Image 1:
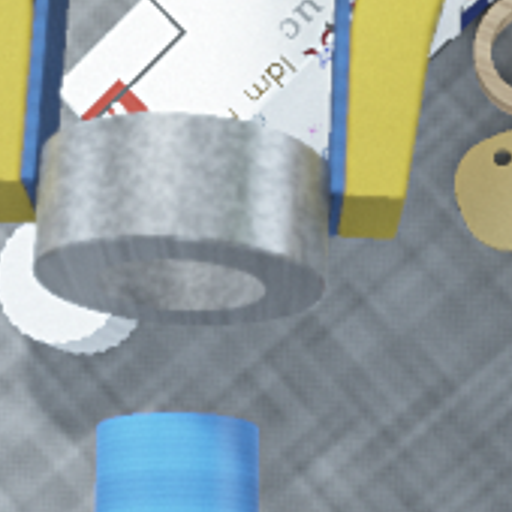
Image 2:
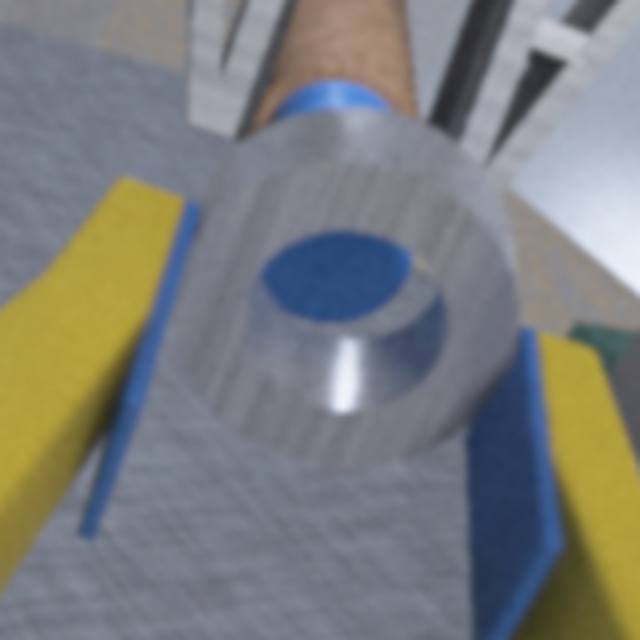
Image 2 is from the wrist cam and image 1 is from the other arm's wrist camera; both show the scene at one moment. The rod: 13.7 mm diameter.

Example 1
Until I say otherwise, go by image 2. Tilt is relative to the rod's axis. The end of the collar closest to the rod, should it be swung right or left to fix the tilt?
It should be swung left.
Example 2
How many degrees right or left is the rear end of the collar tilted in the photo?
3° left.
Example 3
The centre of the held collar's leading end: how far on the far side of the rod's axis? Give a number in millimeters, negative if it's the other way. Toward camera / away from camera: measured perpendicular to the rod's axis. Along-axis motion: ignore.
-5.3
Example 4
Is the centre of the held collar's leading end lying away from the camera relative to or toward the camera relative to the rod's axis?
toward
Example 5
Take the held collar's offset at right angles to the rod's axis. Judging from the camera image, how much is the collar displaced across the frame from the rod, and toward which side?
1.7 mm toward the right
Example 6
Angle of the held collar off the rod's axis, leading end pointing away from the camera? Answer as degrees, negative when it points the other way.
1
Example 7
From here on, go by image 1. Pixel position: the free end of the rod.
(178, 428)
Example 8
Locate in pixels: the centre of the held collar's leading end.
(179, 286)
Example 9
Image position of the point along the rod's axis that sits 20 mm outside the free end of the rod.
(180, 204)
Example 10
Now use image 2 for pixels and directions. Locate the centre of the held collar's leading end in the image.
(351, 256)
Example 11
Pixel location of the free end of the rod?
(330, 251)
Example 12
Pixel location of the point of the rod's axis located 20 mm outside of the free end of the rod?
(328, 381)
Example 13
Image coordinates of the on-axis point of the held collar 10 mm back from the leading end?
(345, 322)
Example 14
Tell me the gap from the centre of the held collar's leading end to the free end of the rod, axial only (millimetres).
10.9
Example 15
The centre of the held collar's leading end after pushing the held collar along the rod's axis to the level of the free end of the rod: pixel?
(351, 193)
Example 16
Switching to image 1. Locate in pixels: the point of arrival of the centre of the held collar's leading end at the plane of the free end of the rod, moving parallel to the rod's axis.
(178, 415)
